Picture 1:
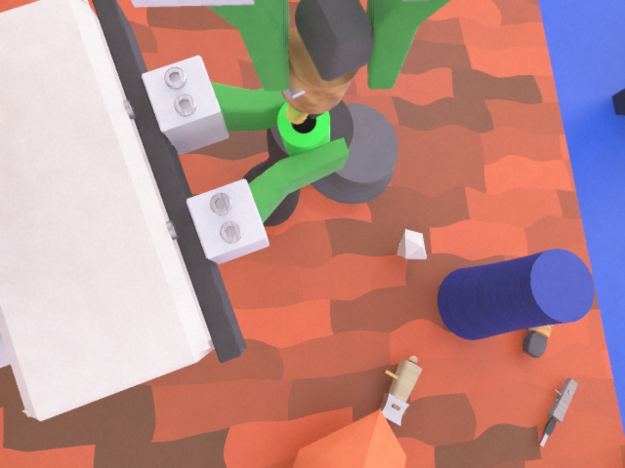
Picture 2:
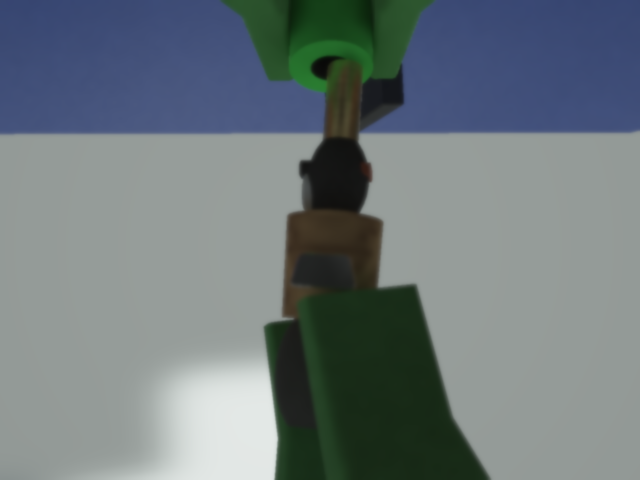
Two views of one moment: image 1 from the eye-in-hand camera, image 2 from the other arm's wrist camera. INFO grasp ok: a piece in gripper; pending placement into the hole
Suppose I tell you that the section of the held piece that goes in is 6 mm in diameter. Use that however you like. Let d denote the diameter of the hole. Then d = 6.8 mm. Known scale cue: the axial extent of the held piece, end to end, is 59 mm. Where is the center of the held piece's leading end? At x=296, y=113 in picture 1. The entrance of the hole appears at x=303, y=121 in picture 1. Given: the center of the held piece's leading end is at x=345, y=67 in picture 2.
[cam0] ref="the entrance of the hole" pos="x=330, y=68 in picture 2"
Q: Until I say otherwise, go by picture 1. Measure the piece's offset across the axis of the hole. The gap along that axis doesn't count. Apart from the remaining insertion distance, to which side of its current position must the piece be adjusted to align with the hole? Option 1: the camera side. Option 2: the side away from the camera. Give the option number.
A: 1

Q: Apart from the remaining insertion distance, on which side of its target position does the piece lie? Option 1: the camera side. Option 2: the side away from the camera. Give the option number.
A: 2

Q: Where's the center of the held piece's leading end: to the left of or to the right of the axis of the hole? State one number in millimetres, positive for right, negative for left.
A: -1.6

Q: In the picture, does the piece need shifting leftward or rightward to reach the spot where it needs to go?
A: It needs shifting rightward.

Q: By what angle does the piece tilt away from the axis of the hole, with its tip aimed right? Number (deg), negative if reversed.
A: -11

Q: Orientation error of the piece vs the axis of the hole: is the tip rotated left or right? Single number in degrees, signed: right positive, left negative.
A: -11

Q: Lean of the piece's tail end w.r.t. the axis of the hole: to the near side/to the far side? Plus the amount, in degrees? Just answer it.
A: 2° to the near side

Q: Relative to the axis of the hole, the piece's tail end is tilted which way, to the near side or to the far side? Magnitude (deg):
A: 2° to the near side
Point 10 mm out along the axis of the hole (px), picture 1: x=301, y=110
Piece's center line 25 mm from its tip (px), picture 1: x=311, y=81
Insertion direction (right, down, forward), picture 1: [0.04, 0.06, 1.00]
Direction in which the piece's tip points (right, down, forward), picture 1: [-0.15, 0.06, 0.99]
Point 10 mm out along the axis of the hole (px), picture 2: x=330, y=119
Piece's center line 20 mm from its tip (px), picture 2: x=337, y=182
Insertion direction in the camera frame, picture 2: [0.01, -0.95, 0.32]
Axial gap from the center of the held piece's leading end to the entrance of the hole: 0.7 mm
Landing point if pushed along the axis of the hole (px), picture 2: x=345, y=63
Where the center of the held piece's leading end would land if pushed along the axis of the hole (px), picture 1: x=296, y=114

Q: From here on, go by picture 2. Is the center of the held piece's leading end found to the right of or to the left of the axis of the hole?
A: Right

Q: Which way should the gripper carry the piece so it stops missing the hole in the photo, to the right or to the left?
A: It should carry it to the left.
